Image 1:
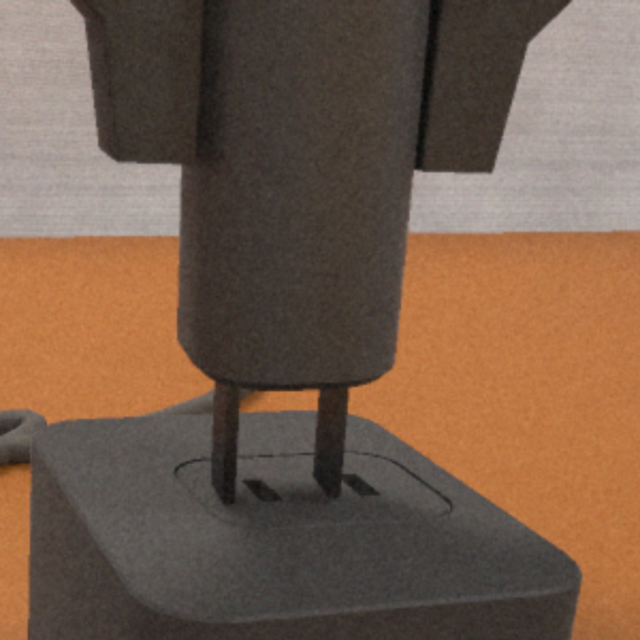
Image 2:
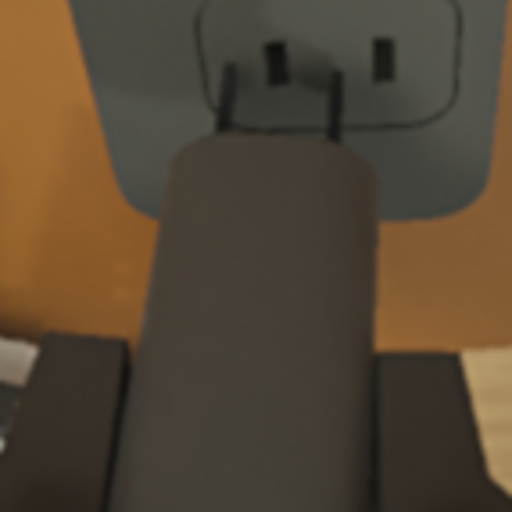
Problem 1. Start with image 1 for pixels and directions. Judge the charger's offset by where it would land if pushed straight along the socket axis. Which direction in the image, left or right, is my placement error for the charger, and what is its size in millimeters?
Left, 4 mm
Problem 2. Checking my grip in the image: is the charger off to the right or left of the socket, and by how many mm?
Left, 4 mm
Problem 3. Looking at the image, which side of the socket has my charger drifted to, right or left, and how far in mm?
Left, 4 mm
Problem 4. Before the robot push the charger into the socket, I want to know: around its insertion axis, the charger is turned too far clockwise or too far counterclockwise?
Too far clockwise
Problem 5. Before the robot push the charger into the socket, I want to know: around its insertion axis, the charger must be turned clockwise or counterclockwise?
Counterclockwise
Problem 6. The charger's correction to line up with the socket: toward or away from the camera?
Away
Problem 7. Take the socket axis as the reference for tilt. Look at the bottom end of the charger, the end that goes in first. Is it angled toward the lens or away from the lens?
away
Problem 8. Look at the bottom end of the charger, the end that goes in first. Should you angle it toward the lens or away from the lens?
toward
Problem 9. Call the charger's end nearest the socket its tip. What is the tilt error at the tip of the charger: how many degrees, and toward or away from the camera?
3.5° away from the camera
